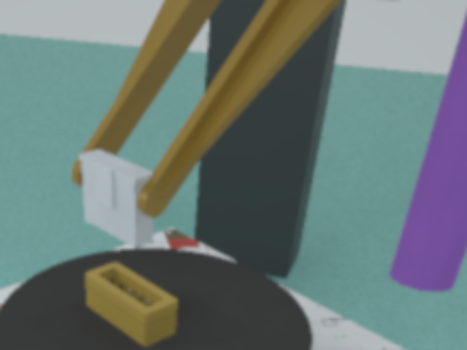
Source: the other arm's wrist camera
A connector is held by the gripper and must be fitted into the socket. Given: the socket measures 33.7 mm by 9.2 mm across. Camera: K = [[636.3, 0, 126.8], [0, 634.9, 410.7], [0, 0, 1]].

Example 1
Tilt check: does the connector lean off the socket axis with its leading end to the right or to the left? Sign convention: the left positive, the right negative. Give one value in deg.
-1
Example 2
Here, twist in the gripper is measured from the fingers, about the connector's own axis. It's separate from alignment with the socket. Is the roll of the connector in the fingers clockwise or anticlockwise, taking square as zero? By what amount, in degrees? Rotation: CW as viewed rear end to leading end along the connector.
Clockwise, 4 degrees
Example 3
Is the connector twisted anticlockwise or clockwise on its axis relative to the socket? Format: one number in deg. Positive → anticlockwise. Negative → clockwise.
-1
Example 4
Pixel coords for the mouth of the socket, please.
(129, 286)
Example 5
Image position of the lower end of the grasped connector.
(117, 231)
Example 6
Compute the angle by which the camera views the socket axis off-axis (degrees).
60 degrees
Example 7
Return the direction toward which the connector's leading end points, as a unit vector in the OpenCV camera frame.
[0.02, 0.77, 0.64]
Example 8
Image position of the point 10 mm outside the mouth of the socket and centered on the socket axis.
(129, 264)
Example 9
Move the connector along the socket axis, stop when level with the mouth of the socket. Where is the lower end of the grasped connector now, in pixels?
(118, 285)
